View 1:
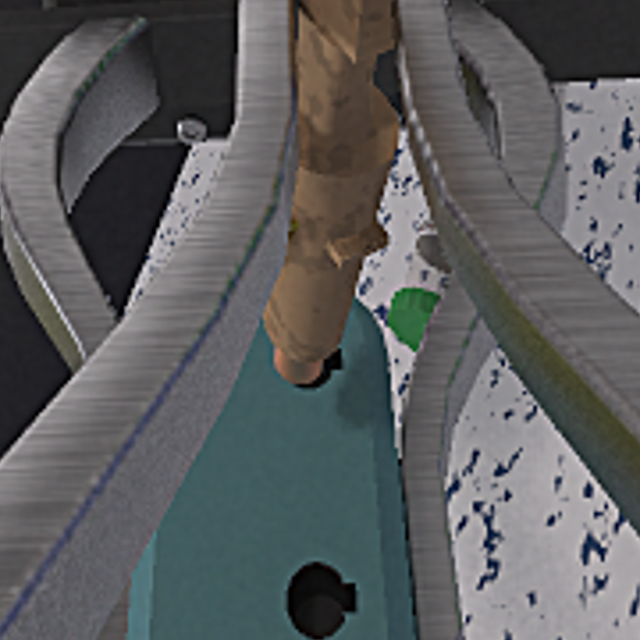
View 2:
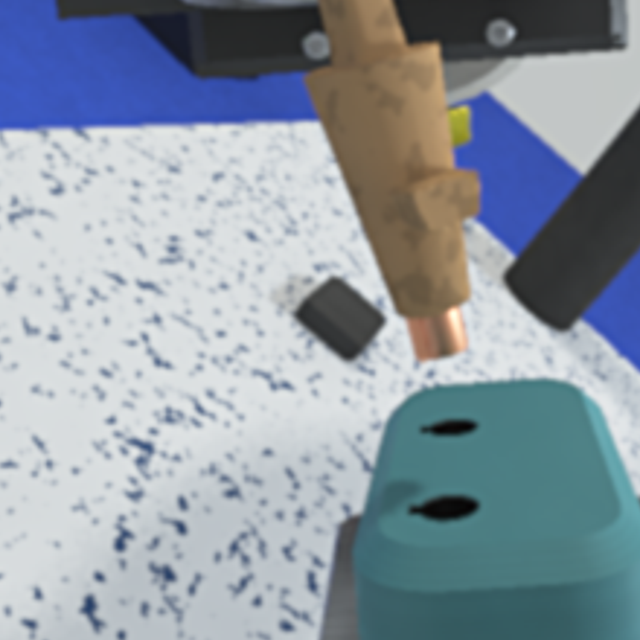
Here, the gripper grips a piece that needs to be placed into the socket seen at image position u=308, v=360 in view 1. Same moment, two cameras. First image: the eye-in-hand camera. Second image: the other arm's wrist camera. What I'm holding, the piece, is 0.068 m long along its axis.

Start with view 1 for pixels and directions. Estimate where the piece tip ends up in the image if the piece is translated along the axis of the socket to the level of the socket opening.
[307, 441]
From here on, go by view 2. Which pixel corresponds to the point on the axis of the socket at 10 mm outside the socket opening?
[440, 394]
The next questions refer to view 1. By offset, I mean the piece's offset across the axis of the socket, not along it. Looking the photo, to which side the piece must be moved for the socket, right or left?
Right
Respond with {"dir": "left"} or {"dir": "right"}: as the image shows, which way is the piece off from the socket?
{"dir": "left"}
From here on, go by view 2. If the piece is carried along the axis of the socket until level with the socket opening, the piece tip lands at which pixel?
[454, 473]
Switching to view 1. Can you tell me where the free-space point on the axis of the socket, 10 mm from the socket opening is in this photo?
[301, 295]
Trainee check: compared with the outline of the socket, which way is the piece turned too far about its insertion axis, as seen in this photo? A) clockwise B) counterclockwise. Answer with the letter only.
B
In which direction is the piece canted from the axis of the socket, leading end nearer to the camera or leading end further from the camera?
Nearer
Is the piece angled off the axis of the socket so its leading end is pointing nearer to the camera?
Yes
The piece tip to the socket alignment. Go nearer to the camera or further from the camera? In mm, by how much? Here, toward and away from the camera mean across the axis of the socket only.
7.4 mm further
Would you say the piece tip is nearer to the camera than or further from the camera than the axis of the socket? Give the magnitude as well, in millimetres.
7.4 mm nearer
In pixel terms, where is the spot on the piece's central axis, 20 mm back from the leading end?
[319, 191]
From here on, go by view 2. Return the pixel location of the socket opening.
[448, 507]
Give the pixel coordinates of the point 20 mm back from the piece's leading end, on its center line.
[393, 147]
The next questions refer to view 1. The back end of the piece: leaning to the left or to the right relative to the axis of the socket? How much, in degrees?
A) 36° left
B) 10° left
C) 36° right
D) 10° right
D
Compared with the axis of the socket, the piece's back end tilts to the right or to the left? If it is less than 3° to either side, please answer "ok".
Right
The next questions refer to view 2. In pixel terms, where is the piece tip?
[445, 349]
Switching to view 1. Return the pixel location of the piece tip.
[298, 362]
